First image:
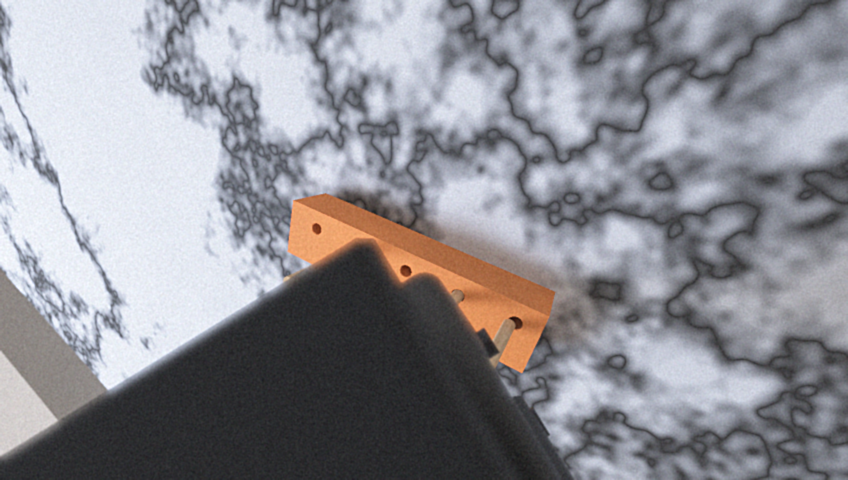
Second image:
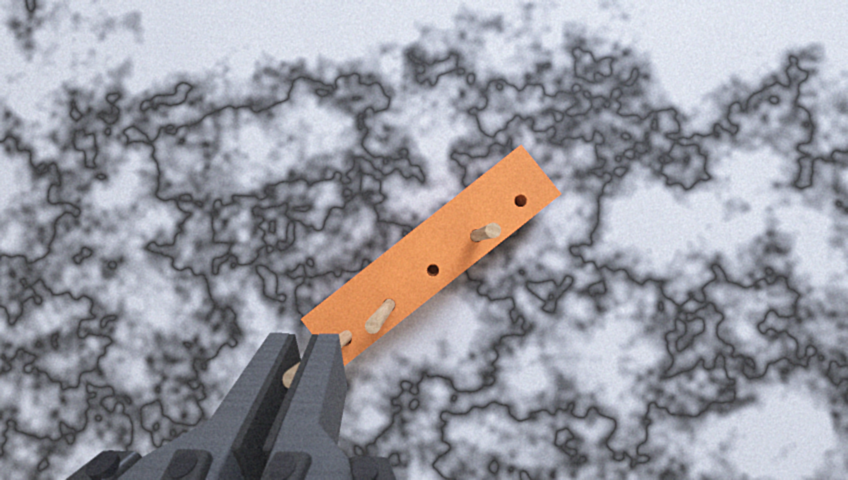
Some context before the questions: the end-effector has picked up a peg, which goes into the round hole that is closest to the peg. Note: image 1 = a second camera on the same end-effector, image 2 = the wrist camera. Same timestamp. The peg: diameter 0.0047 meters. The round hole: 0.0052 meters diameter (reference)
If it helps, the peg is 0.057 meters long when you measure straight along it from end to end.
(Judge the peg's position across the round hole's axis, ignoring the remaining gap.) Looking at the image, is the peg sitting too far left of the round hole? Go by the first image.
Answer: Yes
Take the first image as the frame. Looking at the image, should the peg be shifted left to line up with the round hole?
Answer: No
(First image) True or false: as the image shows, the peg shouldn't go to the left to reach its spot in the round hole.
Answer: True
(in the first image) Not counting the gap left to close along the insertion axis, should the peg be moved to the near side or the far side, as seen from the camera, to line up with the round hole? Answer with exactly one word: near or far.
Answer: near
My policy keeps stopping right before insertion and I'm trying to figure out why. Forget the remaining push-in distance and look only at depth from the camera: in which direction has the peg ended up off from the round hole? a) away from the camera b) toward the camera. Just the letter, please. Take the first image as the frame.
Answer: a
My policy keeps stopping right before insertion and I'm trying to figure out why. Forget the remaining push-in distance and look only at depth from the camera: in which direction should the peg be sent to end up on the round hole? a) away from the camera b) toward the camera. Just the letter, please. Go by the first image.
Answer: b
